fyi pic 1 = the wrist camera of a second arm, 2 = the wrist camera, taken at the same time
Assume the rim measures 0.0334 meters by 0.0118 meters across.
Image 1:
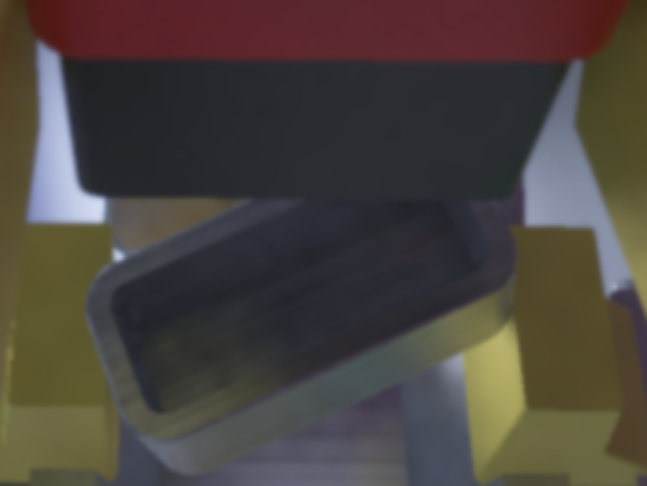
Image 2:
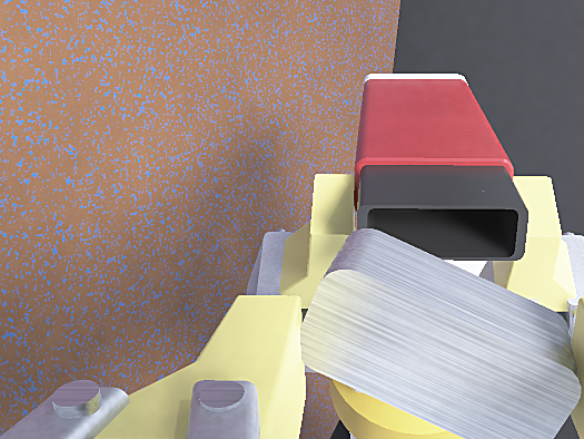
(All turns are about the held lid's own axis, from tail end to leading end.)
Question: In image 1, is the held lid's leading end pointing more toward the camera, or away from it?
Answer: toward

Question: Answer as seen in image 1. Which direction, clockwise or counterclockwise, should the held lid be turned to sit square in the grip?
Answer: clockwise

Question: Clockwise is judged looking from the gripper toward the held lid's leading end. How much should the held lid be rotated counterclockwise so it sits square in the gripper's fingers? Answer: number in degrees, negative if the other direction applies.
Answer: 23
